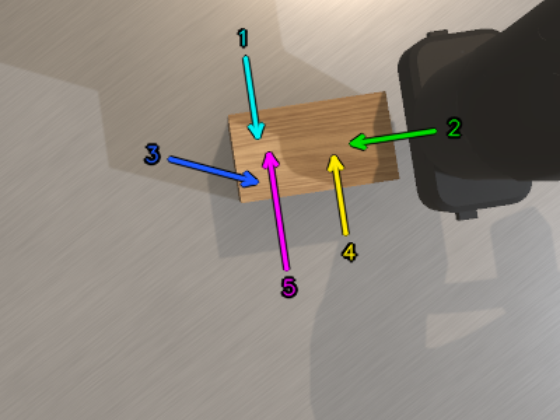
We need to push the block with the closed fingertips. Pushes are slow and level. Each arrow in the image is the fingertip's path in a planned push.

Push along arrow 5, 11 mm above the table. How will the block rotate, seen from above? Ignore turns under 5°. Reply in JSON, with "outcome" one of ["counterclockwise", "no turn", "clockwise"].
{"outcome": "clockwise"}

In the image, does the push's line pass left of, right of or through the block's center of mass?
Left of it

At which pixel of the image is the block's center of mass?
(307, 149)

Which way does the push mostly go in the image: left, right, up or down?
up

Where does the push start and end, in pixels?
From (286, 268) to (269, 154)
